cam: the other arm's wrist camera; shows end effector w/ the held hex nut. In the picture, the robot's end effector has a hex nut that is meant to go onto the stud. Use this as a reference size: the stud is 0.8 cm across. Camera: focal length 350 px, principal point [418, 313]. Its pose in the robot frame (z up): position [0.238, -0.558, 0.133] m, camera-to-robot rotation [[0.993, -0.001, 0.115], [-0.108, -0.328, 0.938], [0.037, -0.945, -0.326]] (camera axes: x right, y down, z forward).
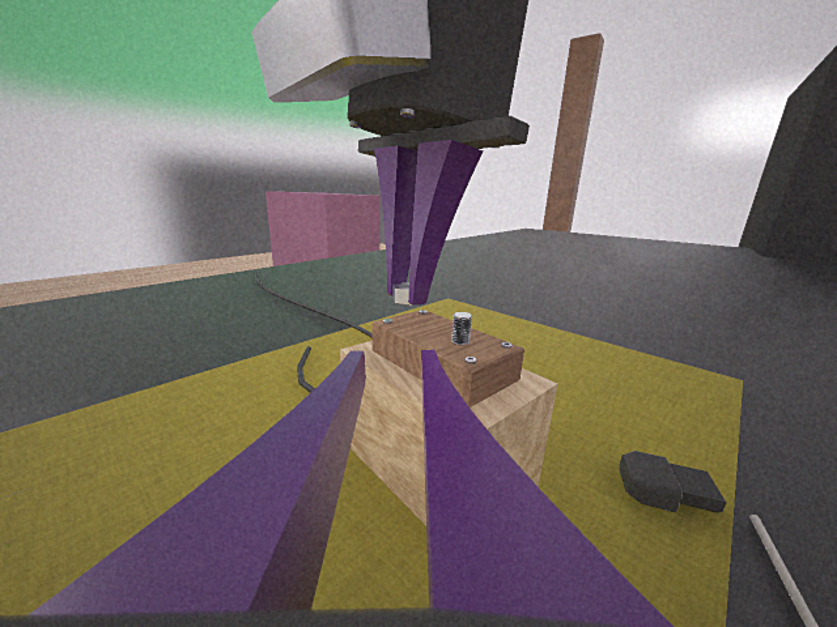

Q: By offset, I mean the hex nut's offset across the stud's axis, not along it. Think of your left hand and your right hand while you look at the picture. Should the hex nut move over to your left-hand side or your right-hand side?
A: It should move over to the right-hand side.

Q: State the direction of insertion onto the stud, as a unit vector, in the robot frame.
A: [0.00, 0.00, -1.00]

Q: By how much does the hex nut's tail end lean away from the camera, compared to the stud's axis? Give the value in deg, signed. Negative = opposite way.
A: 1

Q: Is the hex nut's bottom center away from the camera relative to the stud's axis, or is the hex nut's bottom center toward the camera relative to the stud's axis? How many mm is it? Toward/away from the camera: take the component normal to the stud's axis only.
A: away, 10.1 mm

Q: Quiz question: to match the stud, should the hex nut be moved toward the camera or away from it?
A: Toward it

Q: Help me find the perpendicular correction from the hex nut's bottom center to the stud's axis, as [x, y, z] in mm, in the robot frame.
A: [22.0, -14.0, 0.0]

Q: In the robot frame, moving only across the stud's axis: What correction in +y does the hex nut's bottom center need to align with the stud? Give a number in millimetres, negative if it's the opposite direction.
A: -14.0

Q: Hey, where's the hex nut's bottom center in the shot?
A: [408, 300]

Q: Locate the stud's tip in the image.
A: [462, 314]

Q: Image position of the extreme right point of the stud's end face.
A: [471, 315]

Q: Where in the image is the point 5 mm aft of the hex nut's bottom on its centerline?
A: [408, 290]

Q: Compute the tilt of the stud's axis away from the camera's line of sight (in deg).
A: 71 deg

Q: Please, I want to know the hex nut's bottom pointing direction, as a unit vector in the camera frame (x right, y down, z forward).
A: [-0.02, 0.95, 0.31]

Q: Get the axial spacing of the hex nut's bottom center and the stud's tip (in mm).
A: 1.8 mm

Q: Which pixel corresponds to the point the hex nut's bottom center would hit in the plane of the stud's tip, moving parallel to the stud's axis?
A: [408, 304]
